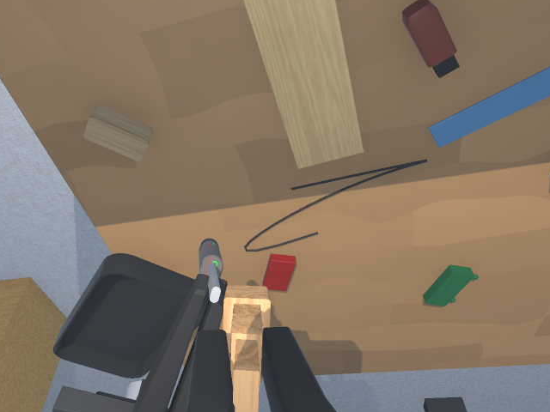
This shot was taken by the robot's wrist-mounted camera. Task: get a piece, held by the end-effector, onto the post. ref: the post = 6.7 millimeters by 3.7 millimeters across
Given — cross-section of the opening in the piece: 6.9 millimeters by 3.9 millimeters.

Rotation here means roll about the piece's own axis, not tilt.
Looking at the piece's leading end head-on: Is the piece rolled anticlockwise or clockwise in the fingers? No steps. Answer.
Anticlockwise
